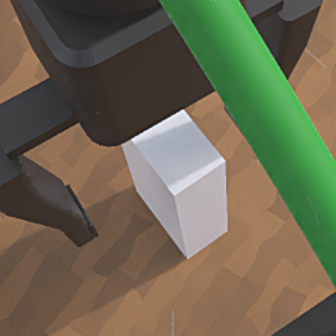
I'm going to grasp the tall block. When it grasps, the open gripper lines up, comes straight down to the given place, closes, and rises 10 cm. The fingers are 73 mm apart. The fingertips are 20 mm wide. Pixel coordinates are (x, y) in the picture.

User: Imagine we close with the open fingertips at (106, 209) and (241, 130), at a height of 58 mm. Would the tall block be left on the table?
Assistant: No.
